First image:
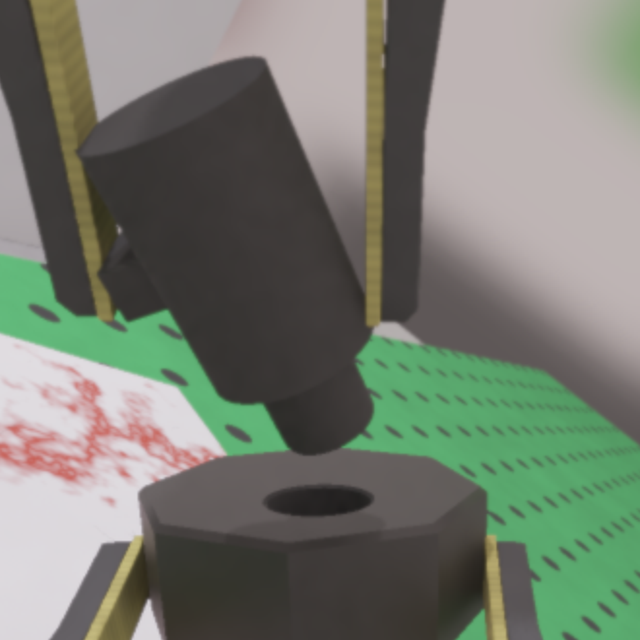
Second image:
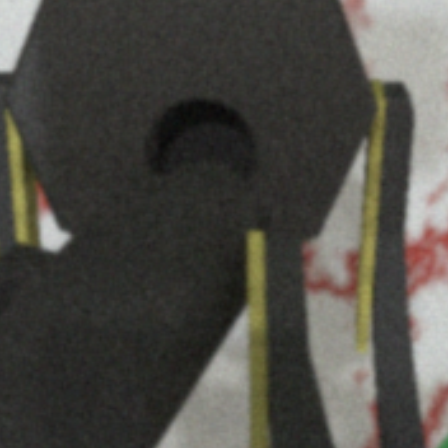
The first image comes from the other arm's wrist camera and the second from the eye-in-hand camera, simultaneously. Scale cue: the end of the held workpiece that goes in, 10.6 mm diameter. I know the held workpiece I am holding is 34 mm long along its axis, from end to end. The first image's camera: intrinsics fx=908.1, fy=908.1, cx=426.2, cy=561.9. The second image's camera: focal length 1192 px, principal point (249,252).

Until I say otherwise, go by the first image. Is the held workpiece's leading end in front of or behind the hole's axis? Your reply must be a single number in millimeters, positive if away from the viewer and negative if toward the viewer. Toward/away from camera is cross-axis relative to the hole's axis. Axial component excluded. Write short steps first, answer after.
Tip at (330,425), hole at (318,499)
Gap along the axis ≈ 9.5 mm
Pushed straight in, it lands at (333,509)
Its miss has a component of 10.1 px toward the viewer
Scale that way ≈ 2.59 px/mm
Offset = 10.1 / 2.59 = 3.9 mm
Answer: -3.9
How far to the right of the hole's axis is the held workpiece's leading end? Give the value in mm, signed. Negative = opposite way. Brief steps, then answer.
Tip at (330,425), hole at (318,499)
Gap along the axis ≈ 9.5 mm
Pushed straight in, it lands at (333,509)
Its miss has a component of 14.4 px to the right
Scale that way ≈ 8.85 px/mm
Offset = 14.4 / 8.85 = 1.6 mm
Answer: 1.6
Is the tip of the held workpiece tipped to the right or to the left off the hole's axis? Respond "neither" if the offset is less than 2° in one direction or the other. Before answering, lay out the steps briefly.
Tip at (330,425)
30 mm back along its center line: (194,152)
If it were straight, that would be at (318,117)
The difference has a component of 120.8 px to the left
At about 11.08 px/mm, that's 120.8 / 11.08 = 10.9 mm
Its back end leans asin(10.9 / 30) = 21° that way, so its tip points to the right
Answer: Right
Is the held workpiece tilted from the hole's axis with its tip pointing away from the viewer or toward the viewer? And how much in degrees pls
Away, 20°
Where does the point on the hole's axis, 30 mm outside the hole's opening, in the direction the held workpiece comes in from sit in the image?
(306,222)
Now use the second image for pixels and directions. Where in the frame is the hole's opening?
(201,154)
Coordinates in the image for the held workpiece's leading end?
(213,202)
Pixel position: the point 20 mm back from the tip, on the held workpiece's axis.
(130,312)
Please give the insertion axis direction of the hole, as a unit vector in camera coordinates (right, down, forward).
[0.03, -0.23, 0.97]
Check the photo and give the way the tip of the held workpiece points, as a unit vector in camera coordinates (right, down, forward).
[0.36, -0.54, 0.76]
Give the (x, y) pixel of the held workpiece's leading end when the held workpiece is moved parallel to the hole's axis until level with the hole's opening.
(218,186)
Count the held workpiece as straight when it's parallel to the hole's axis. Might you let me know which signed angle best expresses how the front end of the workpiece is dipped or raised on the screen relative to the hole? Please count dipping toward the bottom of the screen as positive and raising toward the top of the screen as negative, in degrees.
-21°
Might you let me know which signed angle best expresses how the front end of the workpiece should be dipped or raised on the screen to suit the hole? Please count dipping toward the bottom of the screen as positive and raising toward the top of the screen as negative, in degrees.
+21°
